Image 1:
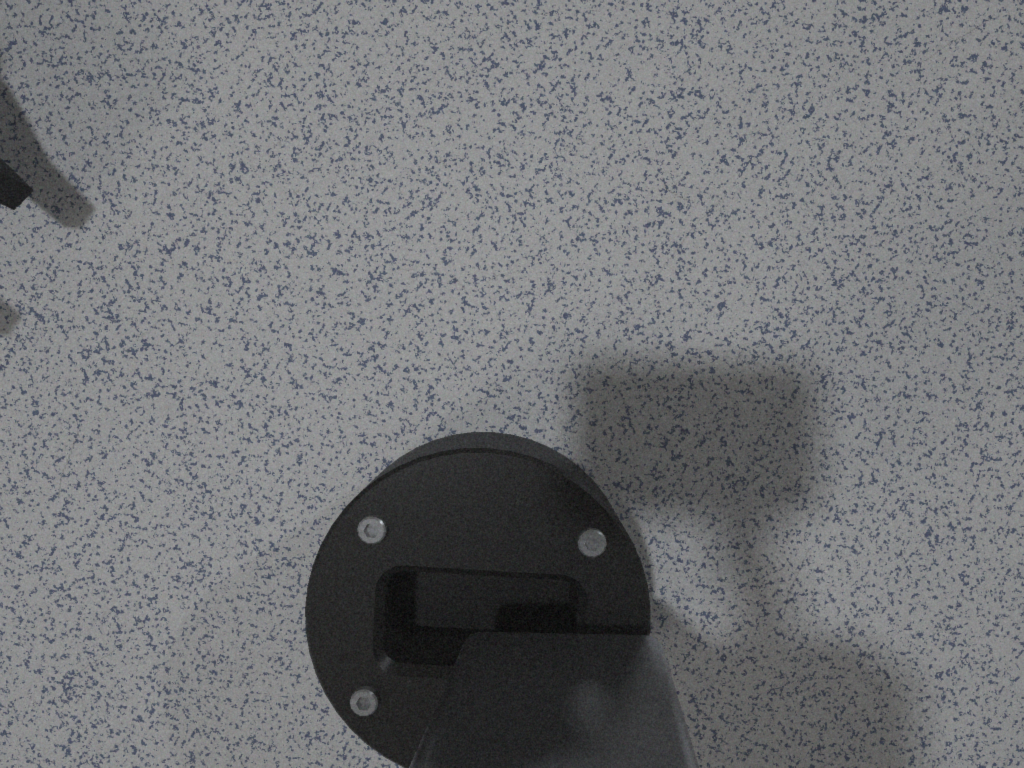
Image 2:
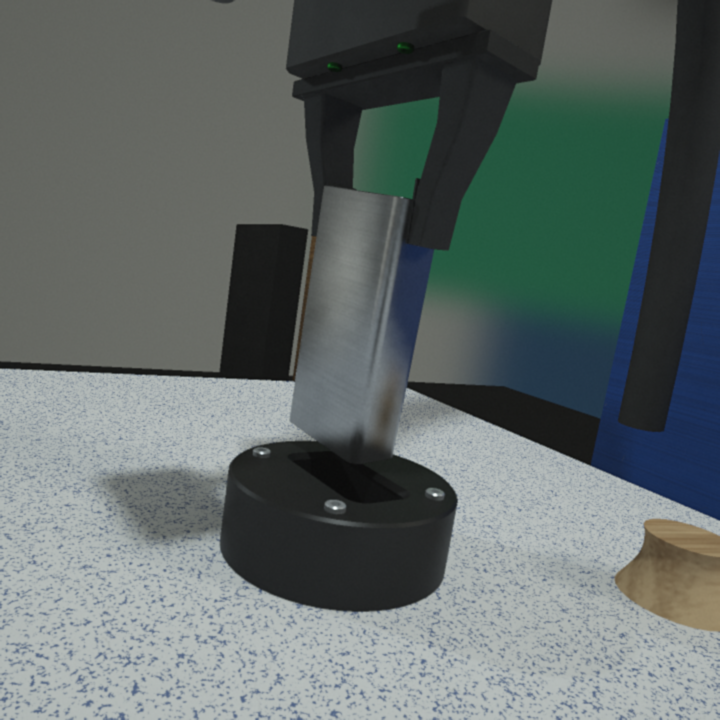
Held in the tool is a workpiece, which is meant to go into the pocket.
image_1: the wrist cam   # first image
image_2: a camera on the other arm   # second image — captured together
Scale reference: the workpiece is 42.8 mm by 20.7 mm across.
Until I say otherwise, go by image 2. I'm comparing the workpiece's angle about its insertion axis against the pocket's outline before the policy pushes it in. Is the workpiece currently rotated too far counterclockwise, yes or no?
Yes.
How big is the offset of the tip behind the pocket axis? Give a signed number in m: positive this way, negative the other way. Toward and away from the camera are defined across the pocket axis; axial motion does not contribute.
0.0196
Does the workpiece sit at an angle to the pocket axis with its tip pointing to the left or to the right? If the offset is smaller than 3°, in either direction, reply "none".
none
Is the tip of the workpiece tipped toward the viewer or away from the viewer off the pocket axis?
Away
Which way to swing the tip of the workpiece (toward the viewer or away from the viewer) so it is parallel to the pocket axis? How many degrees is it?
Toward, 6°
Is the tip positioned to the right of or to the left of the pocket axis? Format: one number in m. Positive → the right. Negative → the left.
-0.0045
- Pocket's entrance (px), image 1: [479, 625]
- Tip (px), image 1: [562, 681]
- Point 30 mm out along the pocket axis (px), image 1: [469, 701]
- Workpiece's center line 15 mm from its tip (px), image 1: [560, 719]
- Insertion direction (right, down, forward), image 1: [0.00, -0.07, 1.00]
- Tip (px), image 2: [338, 437]
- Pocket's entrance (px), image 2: [346, 474]
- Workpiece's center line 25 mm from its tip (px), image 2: [350, 374]
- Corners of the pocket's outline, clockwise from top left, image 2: [288, 455], [337, 452], [410, 495], [356, 502]
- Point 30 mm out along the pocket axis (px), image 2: [359, 389]
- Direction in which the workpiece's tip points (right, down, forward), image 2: [-0.17, 0.95, 0.26]
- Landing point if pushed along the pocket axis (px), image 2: [336, 455]
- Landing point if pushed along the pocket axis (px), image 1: [560, 664]
